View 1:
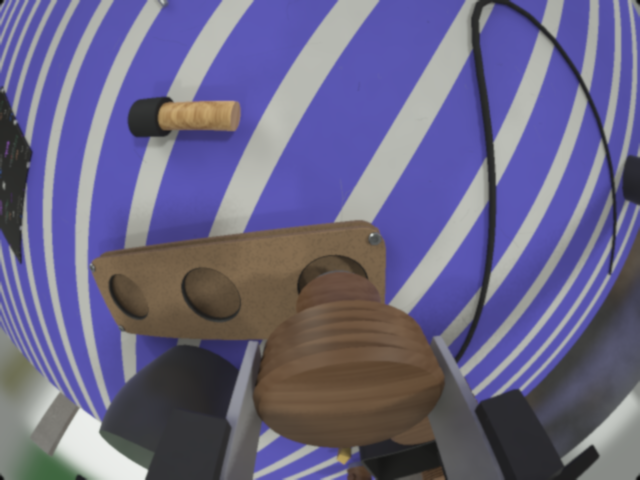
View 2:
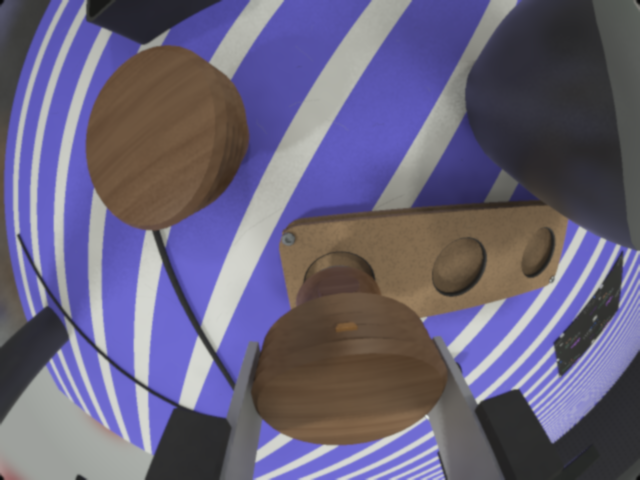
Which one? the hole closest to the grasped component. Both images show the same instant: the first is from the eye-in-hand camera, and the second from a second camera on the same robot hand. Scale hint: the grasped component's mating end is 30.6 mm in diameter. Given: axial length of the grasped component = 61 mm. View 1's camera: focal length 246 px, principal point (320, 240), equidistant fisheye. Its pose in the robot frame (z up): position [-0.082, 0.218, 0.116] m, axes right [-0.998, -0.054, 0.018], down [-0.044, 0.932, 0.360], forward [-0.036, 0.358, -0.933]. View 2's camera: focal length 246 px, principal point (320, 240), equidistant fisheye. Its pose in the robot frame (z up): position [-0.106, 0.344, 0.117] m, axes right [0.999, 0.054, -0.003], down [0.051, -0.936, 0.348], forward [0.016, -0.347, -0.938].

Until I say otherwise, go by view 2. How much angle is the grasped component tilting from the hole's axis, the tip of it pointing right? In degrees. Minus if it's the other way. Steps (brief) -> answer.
Tip at (337, 293)
50 mm back along its center line: (348, 382)
If it were straight, that would be at (347, 381)
The difference has a component of 1.6 px right
At about 3.37 px/mm, that's 1.6 / 3.37 = 0.5 mm
Its rear end leans asin(0.5 / 50) = 1° that way, so its tip points left
Final answer: -1
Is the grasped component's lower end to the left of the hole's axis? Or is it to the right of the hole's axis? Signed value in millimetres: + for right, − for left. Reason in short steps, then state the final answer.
Tip at (337, 293), hole at (339, 284)
Gap along the axis ≈ 8.4 mm
Pushed straight in, it lands at (336, 284)
Its miss has a component of 2.8 px left
Scale that way ≈ 2.04 px/mm
Offset = 2.8 / 2.04 = 1.4 mm
Final answer: -1.4
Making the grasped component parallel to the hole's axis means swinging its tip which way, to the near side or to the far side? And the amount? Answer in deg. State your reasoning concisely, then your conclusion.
Tip at (337, 293)
50 mm back along its center line: (348, 382)
If it were straight, that would be at (347, 381)
The difference has a component of 0.7 px to the far side
At about 1.88 px/mm, that's 0.7 / 1.88 = 0.4 mm
Its rear end leans asin(0.4 / 50) = 0° that way
Final answer: 0°
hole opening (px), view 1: (333, 287)
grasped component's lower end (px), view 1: (337, 297)
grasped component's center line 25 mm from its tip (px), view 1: (341, 333)
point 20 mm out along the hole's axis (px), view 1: (336, 312)
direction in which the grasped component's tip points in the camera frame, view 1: [-0.01, -0.35, 0.94]
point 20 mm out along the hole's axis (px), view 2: (342, 308)
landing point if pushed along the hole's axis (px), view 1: (336, 288)
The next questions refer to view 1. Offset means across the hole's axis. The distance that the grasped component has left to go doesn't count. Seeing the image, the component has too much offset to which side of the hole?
The right
